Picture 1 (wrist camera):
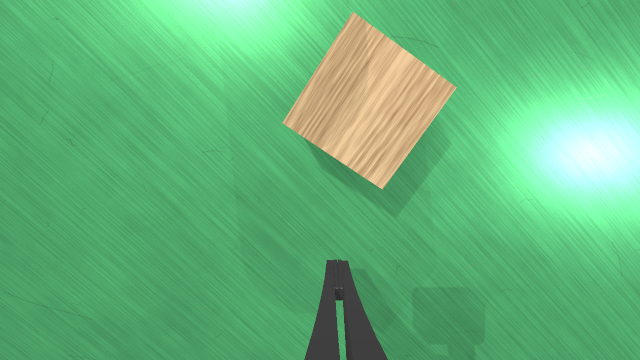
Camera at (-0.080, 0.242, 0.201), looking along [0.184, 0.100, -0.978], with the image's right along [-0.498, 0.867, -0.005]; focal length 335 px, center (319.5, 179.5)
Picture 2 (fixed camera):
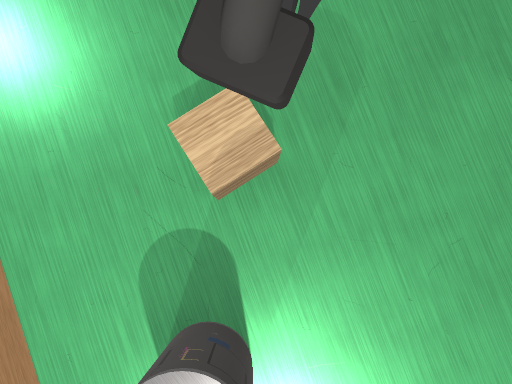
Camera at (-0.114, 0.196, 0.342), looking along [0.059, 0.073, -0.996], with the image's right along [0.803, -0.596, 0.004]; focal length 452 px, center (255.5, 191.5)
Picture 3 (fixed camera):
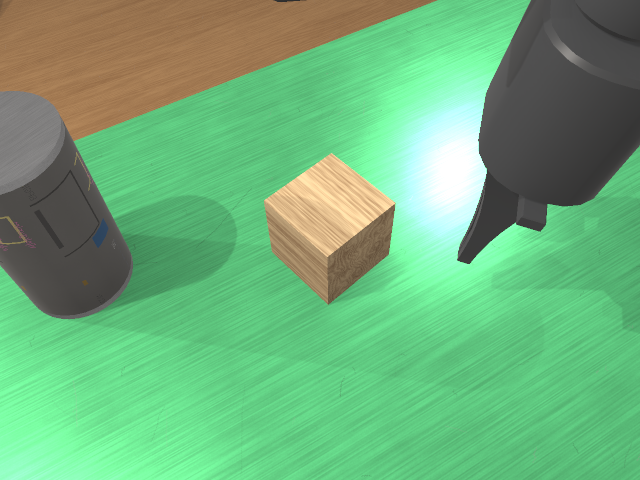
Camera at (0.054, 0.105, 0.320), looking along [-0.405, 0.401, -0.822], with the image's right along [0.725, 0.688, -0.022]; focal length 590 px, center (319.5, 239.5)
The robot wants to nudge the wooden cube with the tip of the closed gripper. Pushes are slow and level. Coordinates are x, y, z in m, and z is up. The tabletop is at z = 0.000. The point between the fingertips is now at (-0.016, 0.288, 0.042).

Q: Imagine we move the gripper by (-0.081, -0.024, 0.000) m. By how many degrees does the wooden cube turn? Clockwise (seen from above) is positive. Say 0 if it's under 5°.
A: -31

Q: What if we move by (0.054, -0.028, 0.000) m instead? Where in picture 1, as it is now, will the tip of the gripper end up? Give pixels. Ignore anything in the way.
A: (240, 322)

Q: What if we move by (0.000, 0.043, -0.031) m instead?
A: (394, 274)

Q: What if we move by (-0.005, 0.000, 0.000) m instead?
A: (341, 257)

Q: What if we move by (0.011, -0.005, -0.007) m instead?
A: (318, 270)

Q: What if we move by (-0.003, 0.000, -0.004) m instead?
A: (339, 257)

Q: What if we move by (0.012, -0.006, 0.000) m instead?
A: (314, 278)

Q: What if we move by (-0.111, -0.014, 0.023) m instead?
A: (455, 40)
